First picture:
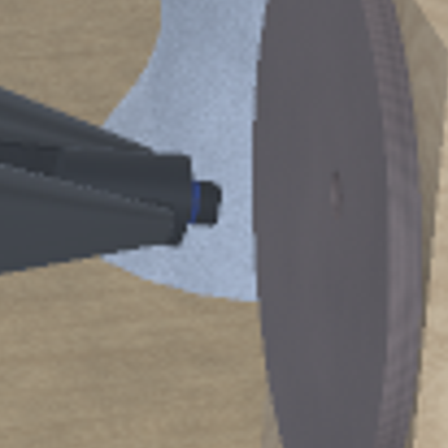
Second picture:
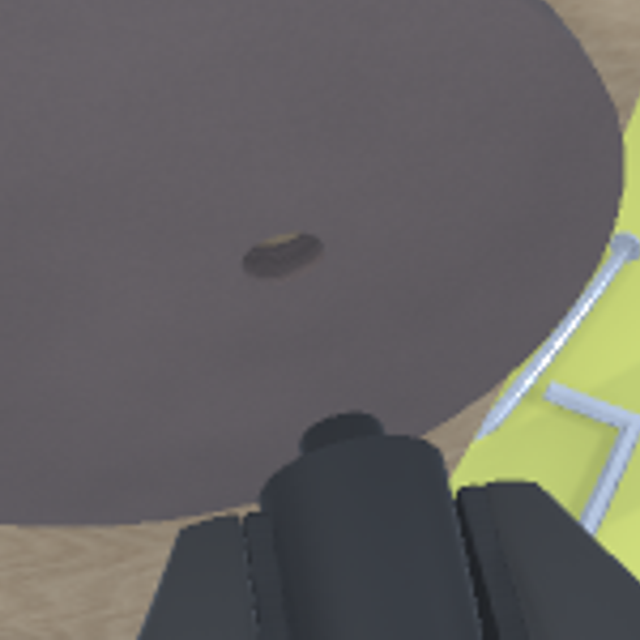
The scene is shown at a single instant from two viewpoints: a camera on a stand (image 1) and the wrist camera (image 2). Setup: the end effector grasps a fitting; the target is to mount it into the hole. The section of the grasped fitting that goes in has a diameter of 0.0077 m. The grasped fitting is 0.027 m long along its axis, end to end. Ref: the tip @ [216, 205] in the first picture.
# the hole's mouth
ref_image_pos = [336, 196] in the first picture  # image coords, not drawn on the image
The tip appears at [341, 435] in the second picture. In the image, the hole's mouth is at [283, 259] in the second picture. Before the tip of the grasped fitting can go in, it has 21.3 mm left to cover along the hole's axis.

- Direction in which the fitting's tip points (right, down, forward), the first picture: [0.97, 0.08, 0.23]
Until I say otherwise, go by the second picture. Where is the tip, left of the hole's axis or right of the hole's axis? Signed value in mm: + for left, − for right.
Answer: -1.3
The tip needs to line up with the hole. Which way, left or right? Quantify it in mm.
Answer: Left, 1.3 mm
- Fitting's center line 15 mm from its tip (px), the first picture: [129, 195]
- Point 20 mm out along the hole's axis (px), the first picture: [222, 199]
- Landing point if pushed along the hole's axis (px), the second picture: [296, 260]
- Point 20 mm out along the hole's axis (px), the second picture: [323, 424]
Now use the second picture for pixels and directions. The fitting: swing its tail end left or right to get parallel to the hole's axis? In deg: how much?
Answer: Right, 1 degree
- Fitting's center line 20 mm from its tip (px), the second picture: [381, 621]
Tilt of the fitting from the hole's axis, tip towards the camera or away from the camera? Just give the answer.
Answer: Away
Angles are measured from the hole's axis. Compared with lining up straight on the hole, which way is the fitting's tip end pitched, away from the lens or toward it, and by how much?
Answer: Away from the lens, 8°
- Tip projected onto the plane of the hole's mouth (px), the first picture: [338, 201]
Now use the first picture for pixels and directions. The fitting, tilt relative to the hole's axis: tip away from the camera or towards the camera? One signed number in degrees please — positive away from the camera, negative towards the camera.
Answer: 0
